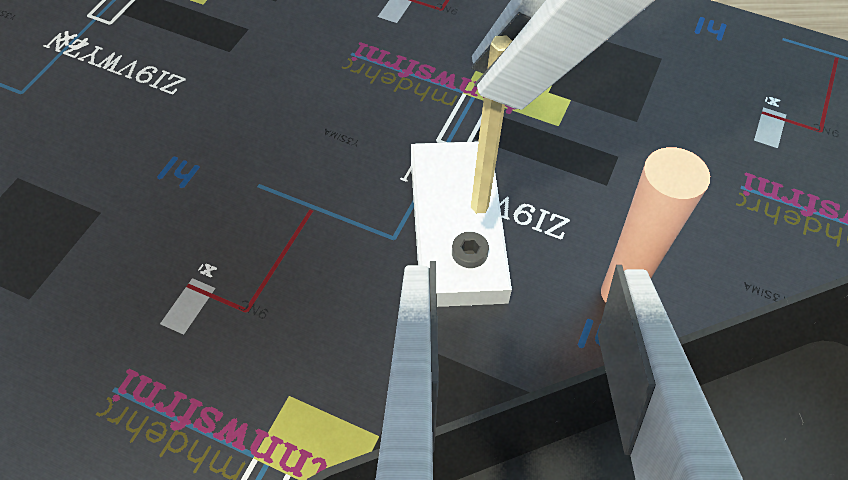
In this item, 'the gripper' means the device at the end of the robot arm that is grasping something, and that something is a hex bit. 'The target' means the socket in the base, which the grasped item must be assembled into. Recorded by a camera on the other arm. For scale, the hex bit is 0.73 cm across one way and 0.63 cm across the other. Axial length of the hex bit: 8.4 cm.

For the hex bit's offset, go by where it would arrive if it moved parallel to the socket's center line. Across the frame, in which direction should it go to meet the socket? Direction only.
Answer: left

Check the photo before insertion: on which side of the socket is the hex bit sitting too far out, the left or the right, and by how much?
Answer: The right, 1.4 mm

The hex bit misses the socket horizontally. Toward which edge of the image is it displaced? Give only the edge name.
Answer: right
